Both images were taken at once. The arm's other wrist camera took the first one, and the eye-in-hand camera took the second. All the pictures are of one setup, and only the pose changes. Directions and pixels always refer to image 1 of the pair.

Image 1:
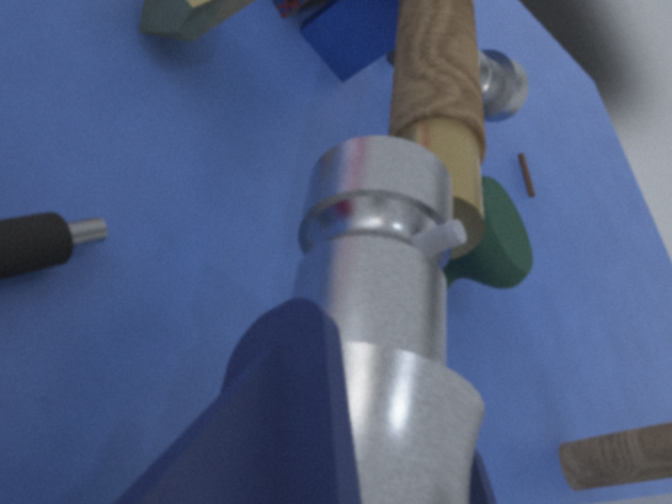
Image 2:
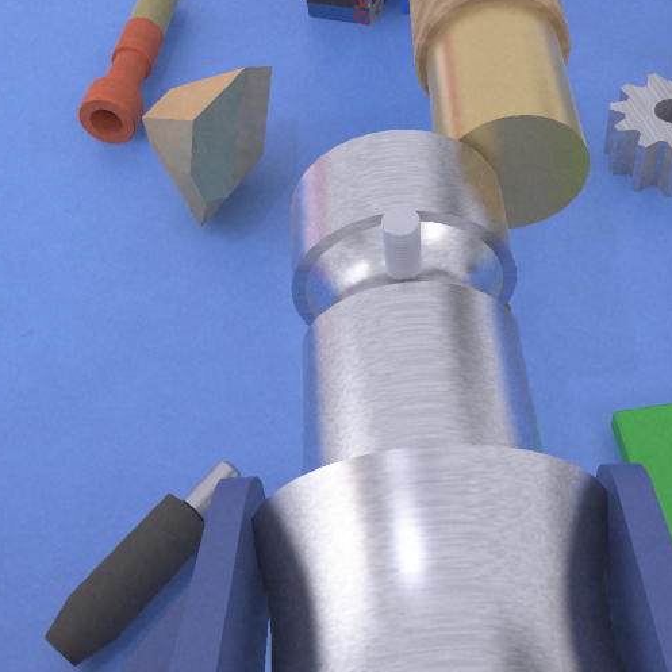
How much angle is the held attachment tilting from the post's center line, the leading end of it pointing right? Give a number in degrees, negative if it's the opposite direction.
+1

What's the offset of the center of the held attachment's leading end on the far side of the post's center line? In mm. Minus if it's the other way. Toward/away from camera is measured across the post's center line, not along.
-11.8
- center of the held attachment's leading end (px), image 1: (379, 191)
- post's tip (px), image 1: (435, 229)

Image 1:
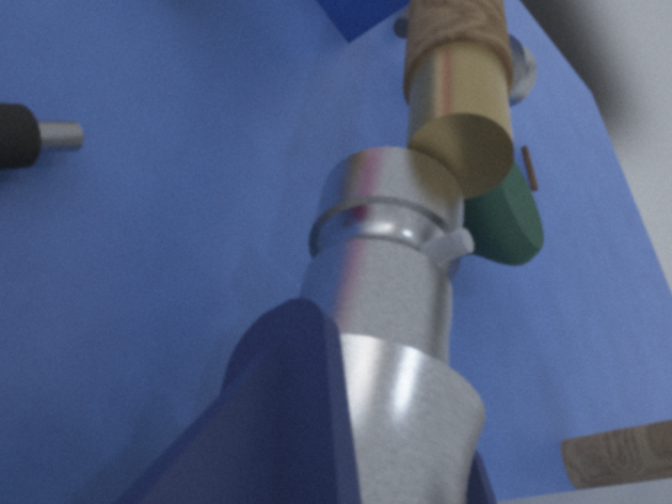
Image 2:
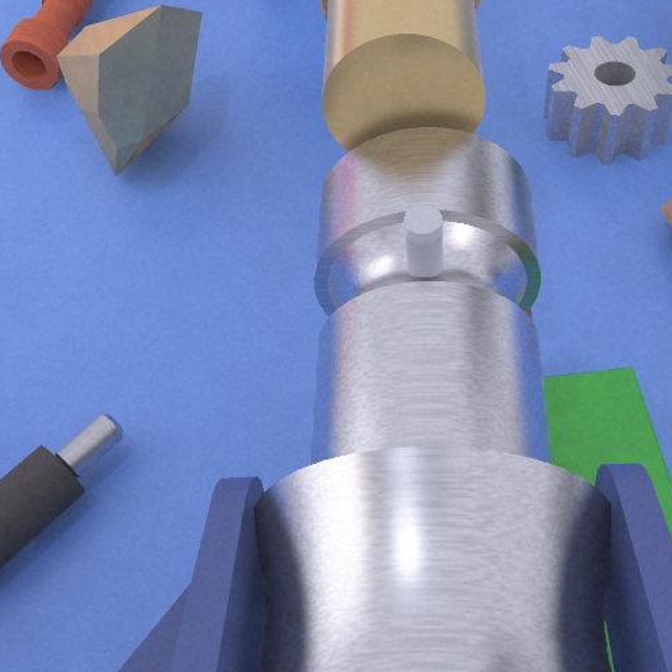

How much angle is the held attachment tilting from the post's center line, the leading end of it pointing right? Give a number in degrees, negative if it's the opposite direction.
+3

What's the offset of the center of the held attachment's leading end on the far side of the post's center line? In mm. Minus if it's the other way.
+11.1
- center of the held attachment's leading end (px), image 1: (391, 203)
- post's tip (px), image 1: (458, 159)

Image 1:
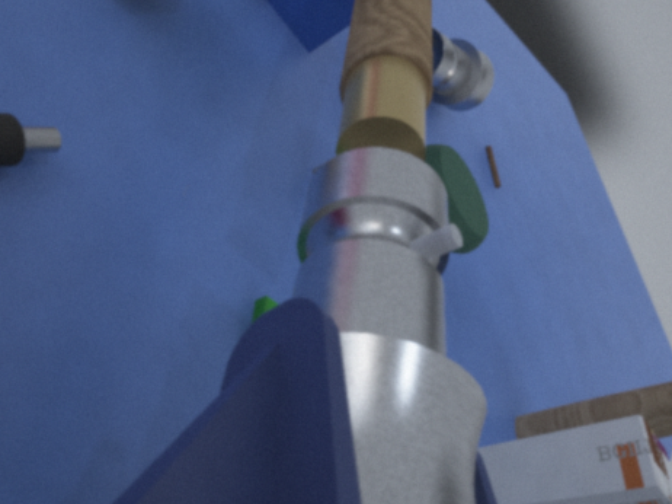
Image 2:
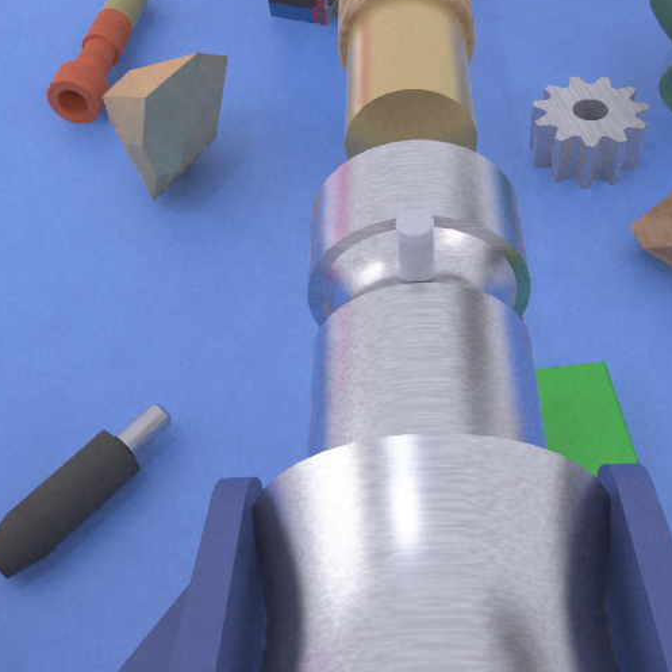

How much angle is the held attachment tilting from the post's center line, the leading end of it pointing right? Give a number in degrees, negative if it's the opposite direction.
0

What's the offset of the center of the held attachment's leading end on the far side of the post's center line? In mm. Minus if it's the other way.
0.0
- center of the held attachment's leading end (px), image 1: (375, 204)
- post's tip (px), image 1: (380, 155)

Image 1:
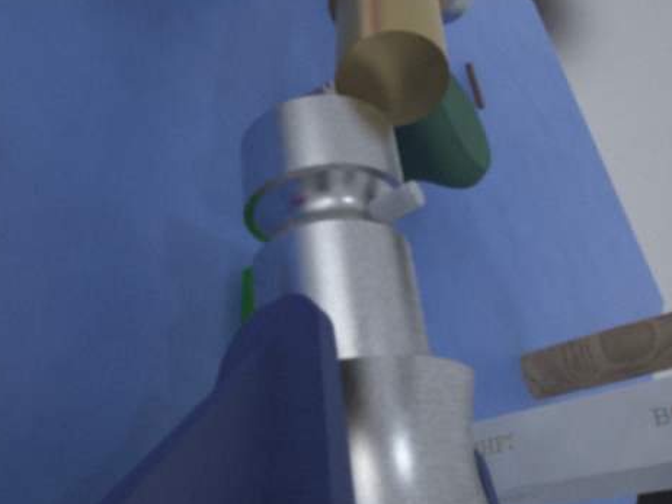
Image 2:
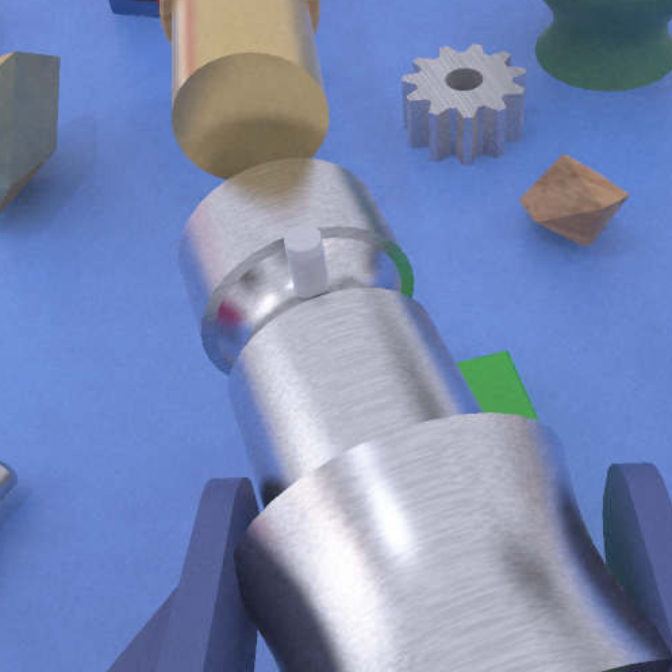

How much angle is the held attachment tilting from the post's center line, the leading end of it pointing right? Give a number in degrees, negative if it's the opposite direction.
-7

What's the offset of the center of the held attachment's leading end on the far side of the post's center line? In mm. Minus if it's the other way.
+10.9
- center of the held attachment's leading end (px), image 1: (317, 148)
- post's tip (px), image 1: (391, 82)

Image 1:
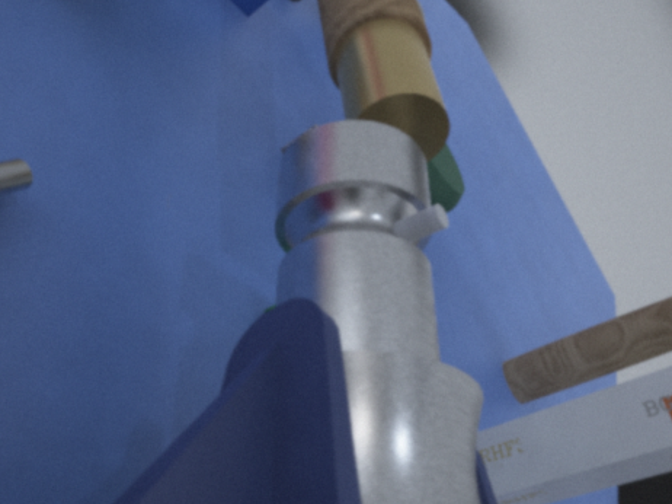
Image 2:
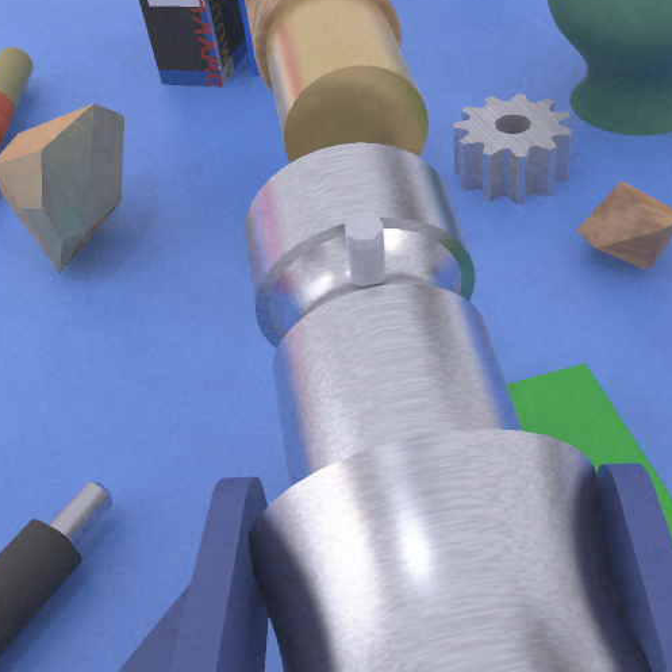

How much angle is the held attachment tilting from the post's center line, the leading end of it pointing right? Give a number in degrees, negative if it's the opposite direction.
+7

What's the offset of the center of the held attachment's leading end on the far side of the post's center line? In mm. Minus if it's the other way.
+1.3
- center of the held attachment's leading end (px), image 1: (352, 174)
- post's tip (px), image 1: (399, 135)
